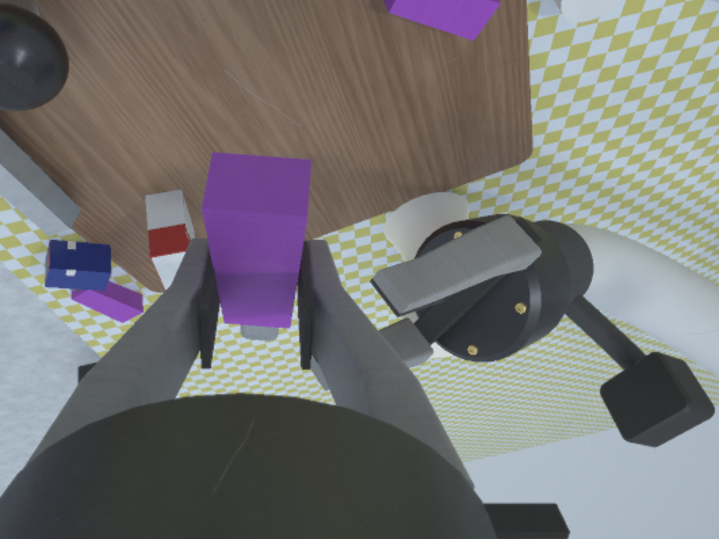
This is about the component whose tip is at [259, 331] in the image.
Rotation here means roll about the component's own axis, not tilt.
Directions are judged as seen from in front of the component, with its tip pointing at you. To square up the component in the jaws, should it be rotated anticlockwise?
no
